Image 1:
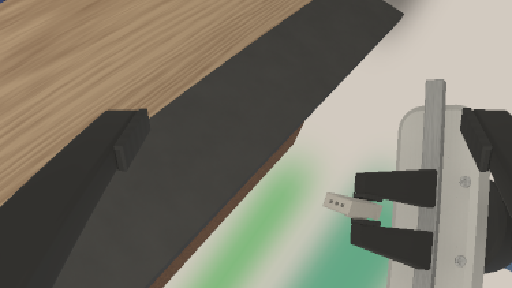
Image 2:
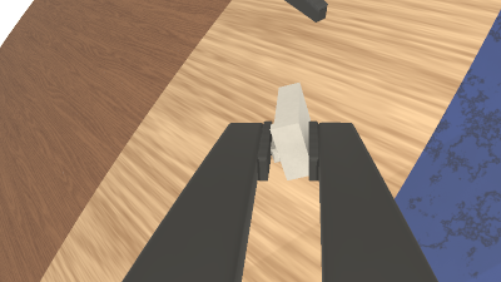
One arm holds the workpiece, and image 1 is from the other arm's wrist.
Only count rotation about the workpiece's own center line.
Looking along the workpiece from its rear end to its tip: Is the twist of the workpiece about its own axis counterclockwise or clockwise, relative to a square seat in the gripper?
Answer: counterclockwise
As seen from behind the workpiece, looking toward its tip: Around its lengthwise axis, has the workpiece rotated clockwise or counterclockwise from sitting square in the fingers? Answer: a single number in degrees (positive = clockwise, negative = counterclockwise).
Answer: -15
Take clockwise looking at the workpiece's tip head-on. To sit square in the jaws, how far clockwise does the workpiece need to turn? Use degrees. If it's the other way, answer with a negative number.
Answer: -15
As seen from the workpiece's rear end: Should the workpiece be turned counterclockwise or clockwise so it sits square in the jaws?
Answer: clockwise
